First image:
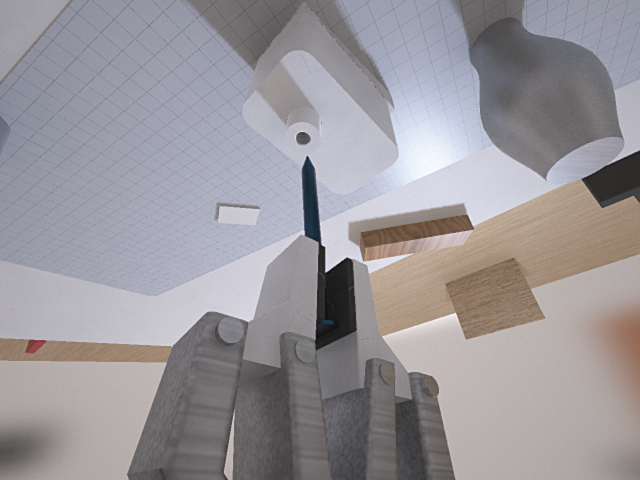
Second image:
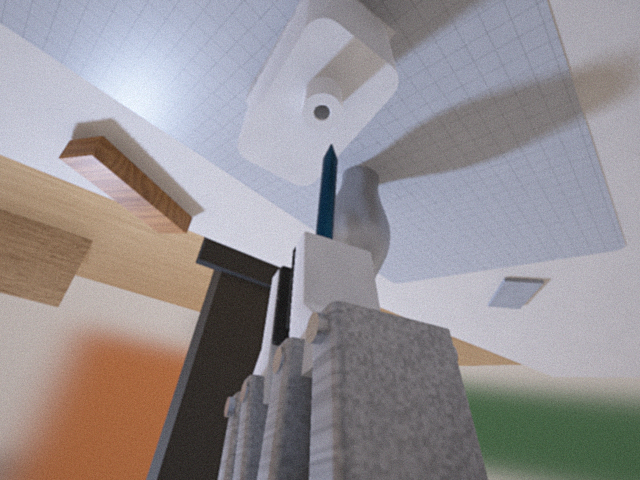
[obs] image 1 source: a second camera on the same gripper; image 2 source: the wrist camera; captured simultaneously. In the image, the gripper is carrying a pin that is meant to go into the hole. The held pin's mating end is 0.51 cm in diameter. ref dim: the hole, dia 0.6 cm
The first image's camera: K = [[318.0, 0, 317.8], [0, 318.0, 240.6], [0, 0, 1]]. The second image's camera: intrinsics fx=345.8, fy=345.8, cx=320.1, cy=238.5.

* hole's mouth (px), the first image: (302, 138)
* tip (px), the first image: (307, 156)
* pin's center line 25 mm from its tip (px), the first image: (310, 207)
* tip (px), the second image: (331, 144)
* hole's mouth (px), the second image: (322, 112)
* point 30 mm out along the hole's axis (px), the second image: (320, 165)
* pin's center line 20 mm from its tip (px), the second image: (328, 188)
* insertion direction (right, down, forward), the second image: [0.02, -0.77, 0.63]
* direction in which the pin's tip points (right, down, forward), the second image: [0.07, -0.83, 0.56]
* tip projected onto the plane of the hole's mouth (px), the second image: (331, 118)
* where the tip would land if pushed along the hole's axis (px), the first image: (309, 132)
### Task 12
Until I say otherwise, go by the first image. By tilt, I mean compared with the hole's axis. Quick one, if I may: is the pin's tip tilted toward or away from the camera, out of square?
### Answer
Toward
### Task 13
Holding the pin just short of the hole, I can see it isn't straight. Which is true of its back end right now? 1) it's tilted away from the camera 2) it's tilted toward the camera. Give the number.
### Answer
1
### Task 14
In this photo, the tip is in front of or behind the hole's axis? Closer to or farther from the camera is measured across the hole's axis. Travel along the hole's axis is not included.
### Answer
in front
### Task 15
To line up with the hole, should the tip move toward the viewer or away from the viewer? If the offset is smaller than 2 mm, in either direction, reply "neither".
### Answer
away
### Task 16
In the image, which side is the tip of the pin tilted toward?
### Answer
Left
